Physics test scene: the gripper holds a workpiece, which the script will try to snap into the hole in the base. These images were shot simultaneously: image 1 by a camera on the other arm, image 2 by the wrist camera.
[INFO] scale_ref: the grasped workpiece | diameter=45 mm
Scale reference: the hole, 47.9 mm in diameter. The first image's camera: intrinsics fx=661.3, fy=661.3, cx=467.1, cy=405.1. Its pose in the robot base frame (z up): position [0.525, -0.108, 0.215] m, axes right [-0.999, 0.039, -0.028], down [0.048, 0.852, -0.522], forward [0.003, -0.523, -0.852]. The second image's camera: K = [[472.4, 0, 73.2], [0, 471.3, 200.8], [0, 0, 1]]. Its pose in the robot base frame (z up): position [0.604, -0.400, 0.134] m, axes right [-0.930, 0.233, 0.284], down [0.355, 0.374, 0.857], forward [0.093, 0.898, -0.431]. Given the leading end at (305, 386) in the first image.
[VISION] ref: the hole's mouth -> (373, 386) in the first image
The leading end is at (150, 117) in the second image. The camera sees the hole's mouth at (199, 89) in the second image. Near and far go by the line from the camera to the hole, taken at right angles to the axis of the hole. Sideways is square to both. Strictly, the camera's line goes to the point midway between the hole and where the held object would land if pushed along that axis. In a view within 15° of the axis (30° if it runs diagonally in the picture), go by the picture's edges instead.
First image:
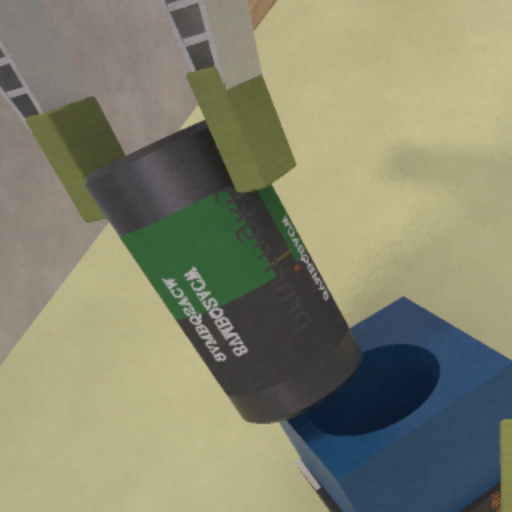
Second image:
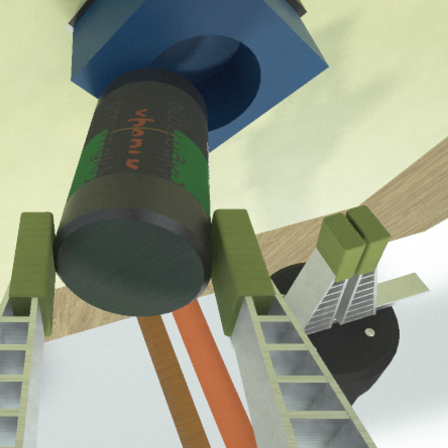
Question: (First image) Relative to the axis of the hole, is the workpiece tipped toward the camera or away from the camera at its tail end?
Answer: away
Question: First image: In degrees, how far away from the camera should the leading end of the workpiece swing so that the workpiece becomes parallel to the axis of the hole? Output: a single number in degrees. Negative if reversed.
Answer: +11.8
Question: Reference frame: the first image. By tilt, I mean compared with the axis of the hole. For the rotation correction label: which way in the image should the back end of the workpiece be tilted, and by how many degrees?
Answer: Right, 2.8°
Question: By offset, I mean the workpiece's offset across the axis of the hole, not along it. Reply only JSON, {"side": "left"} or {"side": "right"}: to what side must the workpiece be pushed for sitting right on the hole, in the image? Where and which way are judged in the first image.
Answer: {"side": "right"}
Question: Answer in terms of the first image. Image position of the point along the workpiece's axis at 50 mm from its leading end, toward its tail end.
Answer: (223, 251)
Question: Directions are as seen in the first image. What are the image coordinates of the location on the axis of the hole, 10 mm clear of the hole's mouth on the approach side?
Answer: (362, 364)
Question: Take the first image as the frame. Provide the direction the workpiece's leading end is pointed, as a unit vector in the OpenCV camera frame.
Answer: [0.38, 0.80, 0.46]
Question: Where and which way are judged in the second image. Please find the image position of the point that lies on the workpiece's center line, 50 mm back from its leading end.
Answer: (139, 196)
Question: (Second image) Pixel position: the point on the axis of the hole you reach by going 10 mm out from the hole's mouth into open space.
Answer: (203, 104)
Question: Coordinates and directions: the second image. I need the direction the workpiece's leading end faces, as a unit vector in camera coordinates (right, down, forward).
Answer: [0.19, -0.65, 0.73]
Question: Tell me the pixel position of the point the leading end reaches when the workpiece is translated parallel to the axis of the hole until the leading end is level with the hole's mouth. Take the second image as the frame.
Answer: (148, 105)
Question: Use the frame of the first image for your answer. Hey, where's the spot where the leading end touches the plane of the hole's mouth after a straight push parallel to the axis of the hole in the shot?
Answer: (314, 404)
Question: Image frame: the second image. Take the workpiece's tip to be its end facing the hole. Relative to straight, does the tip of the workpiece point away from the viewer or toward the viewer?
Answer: away
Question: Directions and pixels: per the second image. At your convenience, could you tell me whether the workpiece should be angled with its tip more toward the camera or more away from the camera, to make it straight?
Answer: Toward
